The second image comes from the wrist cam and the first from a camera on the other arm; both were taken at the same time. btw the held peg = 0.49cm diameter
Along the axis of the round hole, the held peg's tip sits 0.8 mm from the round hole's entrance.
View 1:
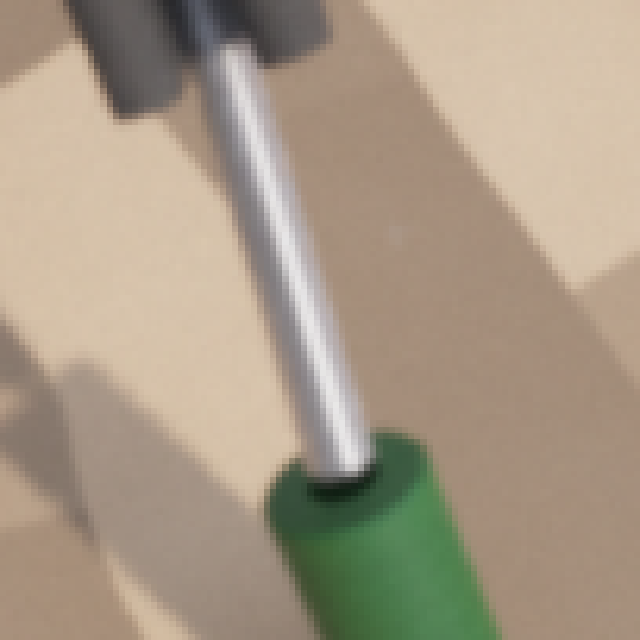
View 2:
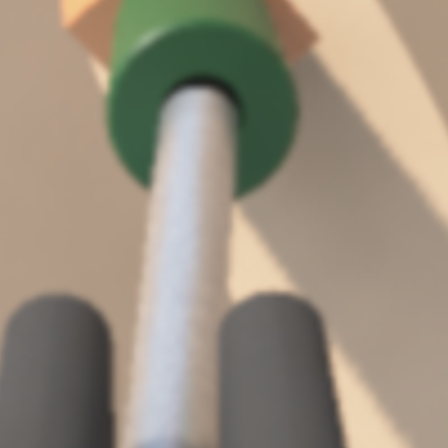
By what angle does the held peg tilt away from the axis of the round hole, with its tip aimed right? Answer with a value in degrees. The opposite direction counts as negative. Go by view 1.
-6

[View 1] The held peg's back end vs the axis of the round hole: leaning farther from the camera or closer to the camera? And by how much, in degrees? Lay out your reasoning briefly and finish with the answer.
If it were straight, the held peg would be seen about 56° from end-on
It's seen about 77° from end-on
Its back end leans 77 - 56 = 21° farther from the camera, so its tip points closer to the camera
So: farther, 21 degrees
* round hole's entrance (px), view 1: (342, 479)
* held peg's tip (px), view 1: (342, 471)
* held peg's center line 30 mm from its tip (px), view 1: (224, 73)
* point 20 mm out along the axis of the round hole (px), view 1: (247, 254)
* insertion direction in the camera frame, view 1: [0.42, 0.81, 0.40]
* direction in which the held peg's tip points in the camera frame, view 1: [0.30, 0.95, 0.08]
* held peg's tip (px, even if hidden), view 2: (199, 115)
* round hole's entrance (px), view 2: (202, 115)
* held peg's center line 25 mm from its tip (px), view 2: (177, 382)
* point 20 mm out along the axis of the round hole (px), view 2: (211, 202)
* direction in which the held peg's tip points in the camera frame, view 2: [0.06, -0.68, 0.73]
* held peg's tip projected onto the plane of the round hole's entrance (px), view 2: (199, 112)
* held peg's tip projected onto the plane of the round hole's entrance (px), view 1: (345, 480)

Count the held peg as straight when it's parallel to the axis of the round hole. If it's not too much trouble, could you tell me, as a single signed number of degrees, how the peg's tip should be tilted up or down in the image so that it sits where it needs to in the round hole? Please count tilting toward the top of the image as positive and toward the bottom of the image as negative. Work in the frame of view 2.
-21°
